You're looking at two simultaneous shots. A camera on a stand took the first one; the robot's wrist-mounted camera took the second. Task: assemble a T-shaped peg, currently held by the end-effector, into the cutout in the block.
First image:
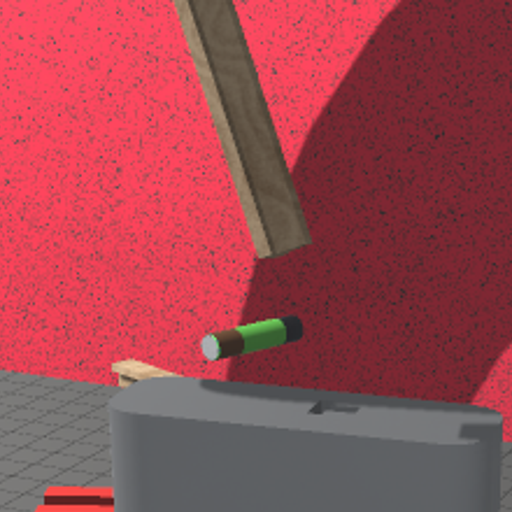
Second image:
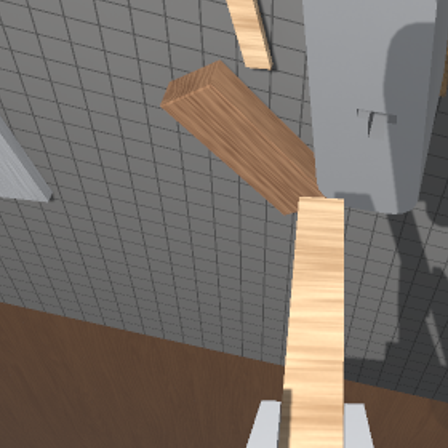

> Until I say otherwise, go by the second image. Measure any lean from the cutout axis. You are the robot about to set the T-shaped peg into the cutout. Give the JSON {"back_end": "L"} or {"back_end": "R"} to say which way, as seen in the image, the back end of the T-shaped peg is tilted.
{"back_end": "R"}
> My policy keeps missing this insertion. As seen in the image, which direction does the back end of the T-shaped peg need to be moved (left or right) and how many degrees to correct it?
Left, 7 degrees
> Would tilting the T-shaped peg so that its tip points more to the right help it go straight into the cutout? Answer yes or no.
yes
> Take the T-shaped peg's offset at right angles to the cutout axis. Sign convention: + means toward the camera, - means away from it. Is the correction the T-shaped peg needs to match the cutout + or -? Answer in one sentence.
The correction is -.
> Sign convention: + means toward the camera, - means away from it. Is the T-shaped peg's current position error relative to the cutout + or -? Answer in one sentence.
The error is +.
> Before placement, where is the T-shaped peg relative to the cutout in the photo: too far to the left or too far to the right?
It's too far to the left.
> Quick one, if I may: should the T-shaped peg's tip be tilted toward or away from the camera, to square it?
Toward
